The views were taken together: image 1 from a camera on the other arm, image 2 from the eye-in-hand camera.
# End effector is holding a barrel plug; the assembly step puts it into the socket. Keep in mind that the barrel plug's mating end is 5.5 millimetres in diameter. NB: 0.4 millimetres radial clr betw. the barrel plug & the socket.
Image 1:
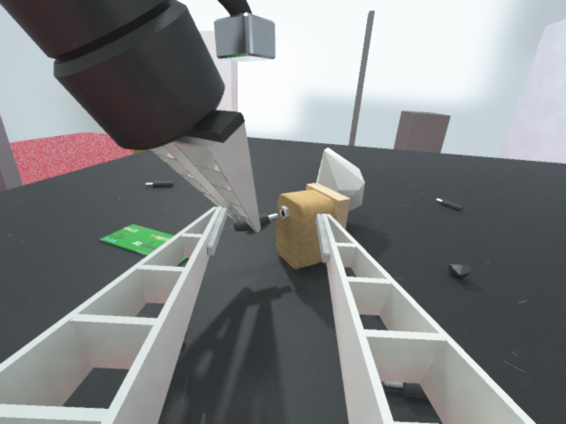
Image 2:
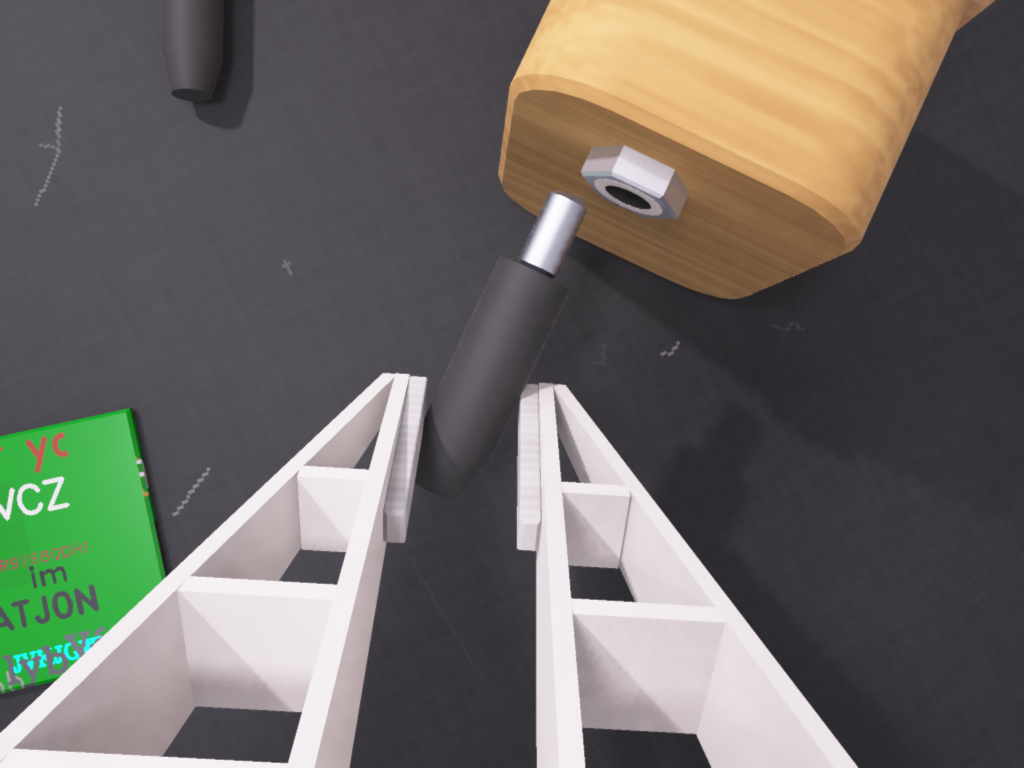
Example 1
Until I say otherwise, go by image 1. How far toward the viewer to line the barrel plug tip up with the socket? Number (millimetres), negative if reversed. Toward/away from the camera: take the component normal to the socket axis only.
8.1

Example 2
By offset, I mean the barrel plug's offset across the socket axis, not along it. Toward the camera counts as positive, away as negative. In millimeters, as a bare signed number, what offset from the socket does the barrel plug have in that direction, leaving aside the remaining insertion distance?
-8.1

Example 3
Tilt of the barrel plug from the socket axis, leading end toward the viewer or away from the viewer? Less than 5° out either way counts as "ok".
ok

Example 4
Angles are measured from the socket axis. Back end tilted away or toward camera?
away

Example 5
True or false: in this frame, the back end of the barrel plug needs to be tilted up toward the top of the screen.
True

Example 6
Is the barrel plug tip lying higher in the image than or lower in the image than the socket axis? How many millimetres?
1.5 mm lower

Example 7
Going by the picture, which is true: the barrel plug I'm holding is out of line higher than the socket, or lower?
lower
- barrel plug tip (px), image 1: (277, 216)
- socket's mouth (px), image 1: (283, 213)
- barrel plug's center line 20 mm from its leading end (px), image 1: (258, 221)
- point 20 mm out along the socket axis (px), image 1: (263, 217)
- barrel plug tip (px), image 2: (570, 196)
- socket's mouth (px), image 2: (628, 197)
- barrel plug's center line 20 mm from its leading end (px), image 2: (505, 336)
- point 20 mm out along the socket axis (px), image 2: (560, 342)
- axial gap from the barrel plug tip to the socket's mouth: 1.7 mm
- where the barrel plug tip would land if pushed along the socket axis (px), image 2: (576, 184)
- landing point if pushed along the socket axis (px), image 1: (279, 215)
